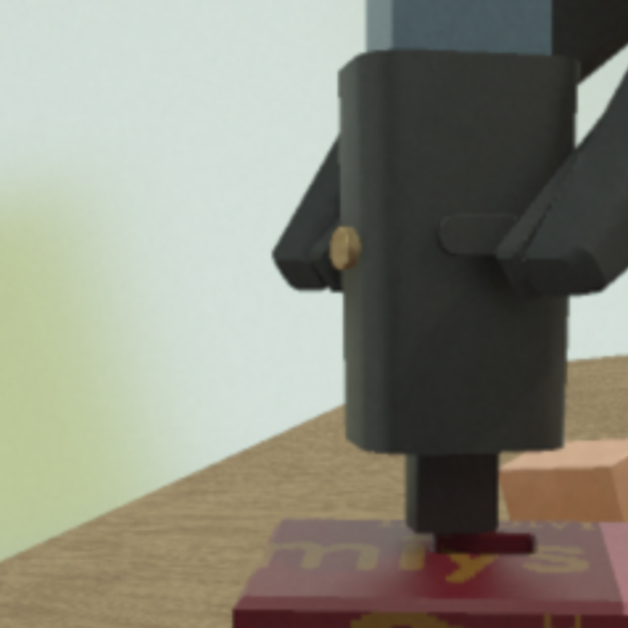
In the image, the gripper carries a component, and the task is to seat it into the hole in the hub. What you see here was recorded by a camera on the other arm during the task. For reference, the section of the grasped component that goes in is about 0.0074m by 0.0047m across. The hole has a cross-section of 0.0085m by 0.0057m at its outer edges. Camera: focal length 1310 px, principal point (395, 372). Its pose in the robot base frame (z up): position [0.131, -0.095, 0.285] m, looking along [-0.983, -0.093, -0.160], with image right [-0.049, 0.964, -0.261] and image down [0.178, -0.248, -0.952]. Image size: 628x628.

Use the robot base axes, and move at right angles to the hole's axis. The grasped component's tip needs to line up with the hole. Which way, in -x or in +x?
+x

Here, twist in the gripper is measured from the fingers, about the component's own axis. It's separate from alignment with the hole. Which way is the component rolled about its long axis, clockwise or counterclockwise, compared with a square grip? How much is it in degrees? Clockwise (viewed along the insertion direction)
Clockwise, 32°

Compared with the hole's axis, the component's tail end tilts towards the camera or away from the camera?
Away

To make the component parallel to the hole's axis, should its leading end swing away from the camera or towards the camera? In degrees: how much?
Away, 6°

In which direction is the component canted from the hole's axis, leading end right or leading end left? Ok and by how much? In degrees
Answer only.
0°

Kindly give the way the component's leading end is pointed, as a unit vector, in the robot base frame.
[0.11, -0.26, -0.96]

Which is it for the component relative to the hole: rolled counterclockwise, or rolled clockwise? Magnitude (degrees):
Counterclockwise, 16°

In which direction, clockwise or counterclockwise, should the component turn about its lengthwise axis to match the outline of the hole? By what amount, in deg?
Clockwise, 16°

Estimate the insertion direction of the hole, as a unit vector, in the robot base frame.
[0.00, -0.25, -0.97]

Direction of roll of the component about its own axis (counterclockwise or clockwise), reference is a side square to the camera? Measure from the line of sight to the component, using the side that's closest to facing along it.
Counterclockwise

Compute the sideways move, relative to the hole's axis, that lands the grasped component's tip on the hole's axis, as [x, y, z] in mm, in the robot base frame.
[1.2, 2.7, -0.7]

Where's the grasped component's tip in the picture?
(451, 528)

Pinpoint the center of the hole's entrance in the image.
(483, 543)

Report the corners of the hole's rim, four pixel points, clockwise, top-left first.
(435, 532), (531, 533), (534, 554), (433, 553)

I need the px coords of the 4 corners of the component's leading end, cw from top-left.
(403, 524), (484, 521), (500, 532), (415, 535)

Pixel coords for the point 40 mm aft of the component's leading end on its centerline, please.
(455, 59)

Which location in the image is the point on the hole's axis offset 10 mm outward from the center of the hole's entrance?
(484, 429)

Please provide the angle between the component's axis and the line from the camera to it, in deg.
79°

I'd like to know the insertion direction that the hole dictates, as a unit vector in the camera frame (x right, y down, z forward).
[0.01, 0.98, 0.18]

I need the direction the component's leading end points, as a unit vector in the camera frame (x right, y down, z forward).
[-0.01, 1.00, 0.07]

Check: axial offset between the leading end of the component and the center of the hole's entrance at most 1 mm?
Yes

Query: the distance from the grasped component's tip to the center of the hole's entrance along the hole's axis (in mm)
0.9 mm

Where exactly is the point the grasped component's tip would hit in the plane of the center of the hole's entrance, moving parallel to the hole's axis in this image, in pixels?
(451, 538)
